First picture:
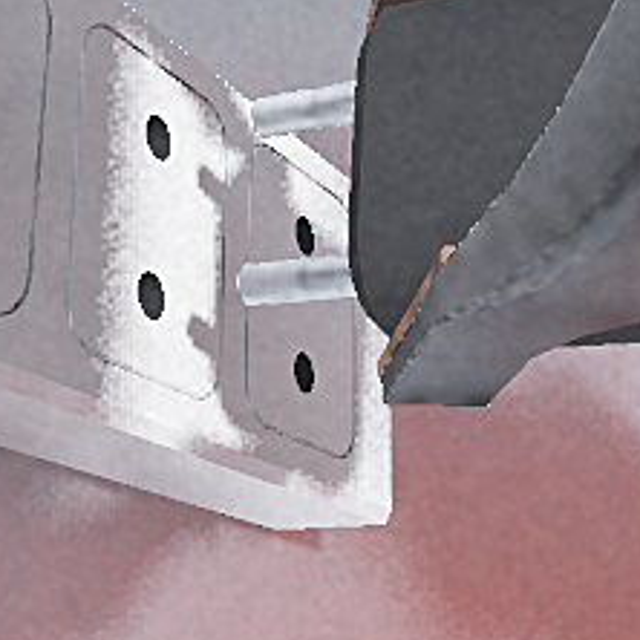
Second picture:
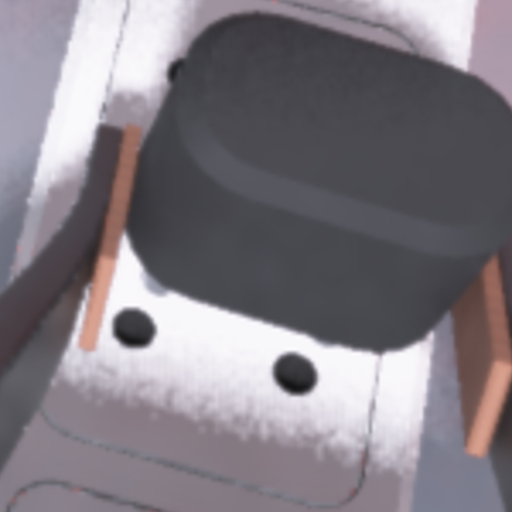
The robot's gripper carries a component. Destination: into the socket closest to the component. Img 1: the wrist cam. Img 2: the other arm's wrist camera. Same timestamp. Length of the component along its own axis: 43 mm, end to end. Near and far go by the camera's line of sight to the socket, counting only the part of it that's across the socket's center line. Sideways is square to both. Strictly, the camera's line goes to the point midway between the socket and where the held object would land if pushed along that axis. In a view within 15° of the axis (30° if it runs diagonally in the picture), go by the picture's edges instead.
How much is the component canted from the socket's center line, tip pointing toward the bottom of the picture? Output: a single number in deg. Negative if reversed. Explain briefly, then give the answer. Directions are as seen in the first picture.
Tip at (251, 200)
20 mm back along its center line: (427, 176)
If it were straight, that would be at (427, 165)
The difference has a component of 11.3 px toward the bottom of the picture
At about 10.14 px/mm, that's 11.3 / 10.14 = 1.1 mm
Its tail end leans asin(1.1 / 20) = 3° that way, so its tip points toward the top of the picture
Answer: -3
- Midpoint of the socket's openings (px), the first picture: (155, 215)
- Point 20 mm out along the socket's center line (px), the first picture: (314, 182)
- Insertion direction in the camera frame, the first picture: [-0.83, 0.16, 0.54]
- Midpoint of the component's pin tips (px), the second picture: (241, 306)
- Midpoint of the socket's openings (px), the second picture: (213, 351)
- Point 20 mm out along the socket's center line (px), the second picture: (249, 274)
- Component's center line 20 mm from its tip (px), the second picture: (292, 227)
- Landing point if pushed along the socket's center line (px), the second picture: (219, 352)
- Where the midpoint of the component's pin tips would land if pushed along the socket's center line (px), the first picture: (154, 220)
